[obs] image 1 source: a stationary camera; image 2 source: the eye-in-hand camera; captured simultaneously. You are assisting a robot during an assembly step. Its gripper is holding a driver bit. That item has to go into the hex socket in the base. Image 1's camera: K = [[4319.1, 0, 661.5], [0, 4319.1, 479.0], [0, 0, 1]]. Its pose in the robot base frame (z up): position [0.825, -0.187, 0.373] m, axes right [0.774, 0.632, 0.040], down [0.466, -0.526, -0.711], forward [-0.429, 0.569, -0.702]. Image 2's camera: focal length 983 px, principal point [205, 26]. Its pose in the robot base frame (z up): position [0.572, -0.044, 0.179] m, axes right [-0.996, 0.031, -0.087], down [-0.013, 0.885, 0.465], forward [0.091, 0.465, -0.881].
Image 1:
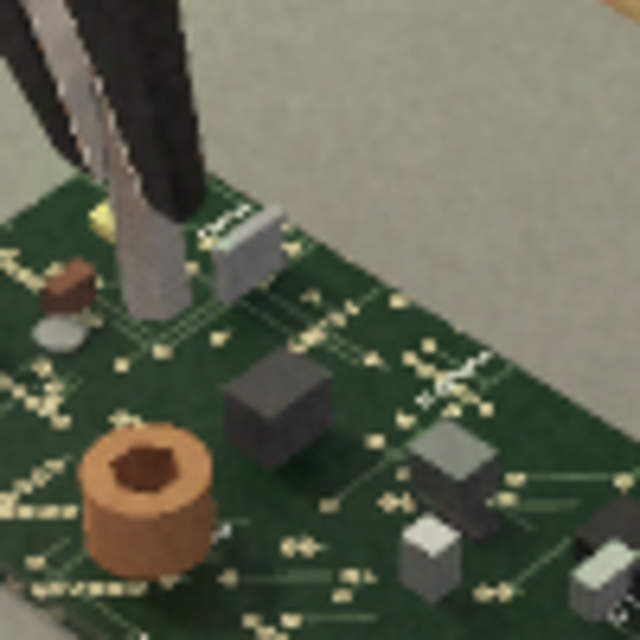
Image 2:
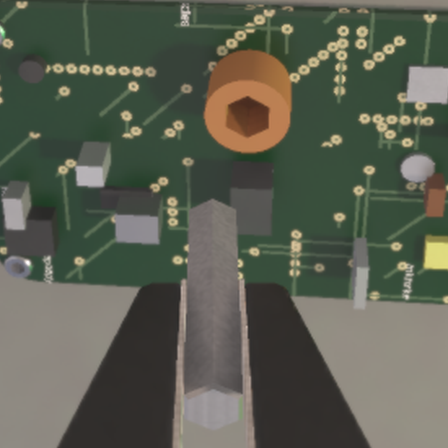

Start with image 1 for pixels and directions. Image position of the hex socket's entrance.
[146, 469]

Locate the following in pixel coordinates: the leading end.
[157, 303]

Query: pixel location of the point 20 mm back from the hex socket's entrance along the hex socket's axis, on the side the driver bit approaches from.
[137, 333]

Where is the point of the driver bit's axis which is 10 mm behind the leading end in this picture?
[147, 227]

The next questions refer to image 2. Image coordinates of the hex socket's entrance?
[247, 117]

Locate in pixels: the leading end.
[212, 218]

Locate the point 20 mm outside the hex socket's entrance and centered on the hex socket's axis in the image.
[240, 191]

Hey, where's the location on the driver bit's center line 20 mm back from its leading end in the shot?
[213, 322]

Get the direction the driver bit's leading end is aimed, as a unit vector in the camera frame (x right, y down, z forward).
[0.00, -0.47, 0.88]

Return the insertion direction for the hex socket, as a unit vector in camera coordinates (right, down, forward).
[0.09, -0.47, 0.88]

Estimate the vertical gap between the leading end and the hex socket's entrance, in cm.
2.67

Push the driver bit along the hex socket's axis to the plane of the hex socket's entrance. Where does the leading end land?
[225, 115]

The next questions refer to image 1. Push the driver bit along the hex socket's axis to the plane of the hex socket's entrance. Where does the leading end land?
[167, 486]

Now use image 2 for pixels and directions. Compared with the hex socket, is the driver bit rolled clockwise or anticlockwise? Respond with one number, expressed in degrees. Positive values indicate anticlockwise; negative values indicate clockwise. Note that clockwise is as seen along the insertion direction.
0

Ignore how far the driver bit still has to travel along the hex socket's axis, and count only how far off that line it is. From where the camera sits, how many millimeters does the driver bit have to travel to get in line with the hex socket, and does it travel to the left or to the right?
3.6 mm, to the right

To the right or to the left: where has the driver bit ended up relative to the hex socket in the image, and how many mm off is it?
To the left, 3.6 mm

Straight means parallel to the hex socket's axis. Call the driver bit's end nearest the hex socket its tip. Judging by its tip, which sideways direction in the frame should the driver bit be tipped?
Right

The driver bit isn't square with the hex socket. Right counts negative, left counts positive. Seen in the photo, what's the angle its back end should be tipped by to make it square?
5°

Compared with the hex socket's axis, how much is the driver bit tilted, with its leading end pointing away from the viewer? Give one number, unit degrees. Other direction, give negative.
0

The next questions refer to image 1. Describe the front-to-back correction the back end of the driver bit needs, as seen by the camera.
Leaning toward the camera

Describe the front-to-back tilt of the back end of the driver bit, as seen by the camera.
Leaning away from the camera
